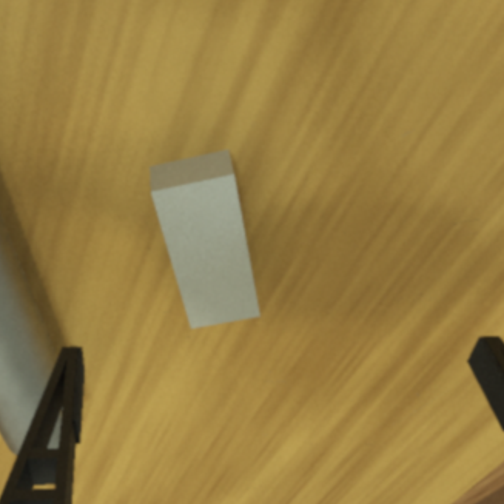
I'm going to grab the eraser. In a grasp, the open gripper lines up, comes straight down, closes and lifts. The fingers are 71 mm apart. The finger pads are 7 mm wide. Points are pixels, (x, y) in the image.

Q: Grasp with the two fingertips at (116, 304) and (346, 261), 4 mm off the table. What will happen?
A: It's held firmly, and lifts cleanly.
